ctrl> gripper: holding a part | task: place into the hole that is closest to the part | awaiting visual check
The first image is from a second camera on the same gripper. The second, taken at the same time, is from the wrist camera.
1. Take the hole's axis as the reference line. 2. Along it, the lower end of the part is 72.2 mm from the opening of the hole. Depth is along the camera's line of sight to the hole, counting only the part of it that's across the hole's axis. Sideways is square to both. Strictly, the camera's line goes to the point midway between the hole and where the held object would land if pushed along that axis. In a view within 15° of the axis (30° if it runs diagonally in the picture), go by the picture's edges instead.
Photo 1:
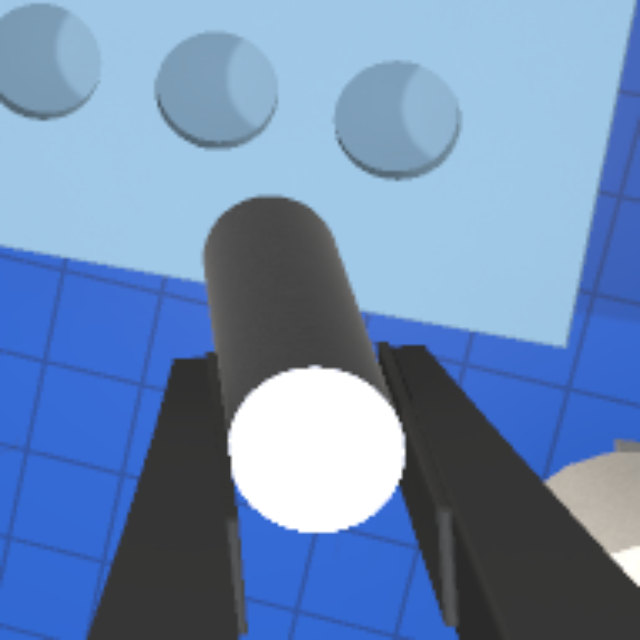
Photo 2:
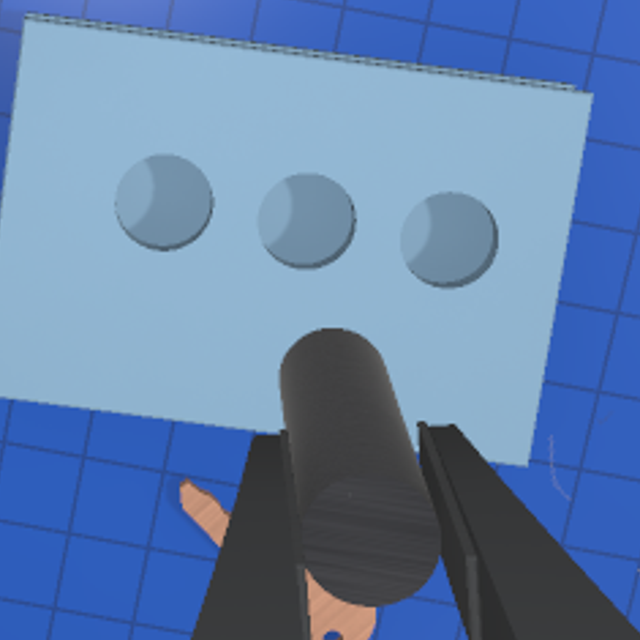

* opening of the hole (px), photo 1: (216, 91)
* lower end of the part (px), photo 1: (270, 259)
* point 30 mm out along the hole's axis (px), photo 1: (211, 156)
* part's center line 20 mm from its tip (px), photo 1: (288, 337)
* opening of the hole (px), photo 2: (306, 221)
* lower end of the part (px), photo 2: (332, 379)
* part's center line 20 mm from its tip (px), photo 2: (348, 445)
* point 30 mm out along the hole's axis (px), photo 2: (333, 267)
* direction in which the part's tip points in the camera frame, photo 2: [0.09, -0.14, 0.99]
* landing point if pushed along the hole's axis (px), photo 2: (268, 238)
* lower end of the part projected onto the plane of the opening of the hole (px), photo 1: (265, 72)
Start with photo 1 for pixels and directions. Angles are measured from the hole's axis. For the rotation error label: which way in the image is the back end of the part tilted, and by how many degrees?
Right, 4°
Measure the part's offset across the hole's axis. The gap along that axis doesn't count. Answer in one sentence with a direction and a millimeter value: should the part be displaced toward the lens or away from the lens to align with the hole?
It should be displaced 3.0 mm away from the lens.
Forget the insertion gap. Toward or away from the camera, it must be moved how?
Away from the camera
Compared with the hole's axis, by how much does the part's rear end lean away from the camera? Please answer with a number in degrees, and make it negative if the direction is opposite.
-1
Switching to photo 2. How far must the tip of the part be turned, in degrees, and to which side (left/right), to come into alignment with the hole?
4 degrees, left
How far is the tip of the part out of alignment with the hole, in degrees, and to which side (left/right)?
4 degrees, right
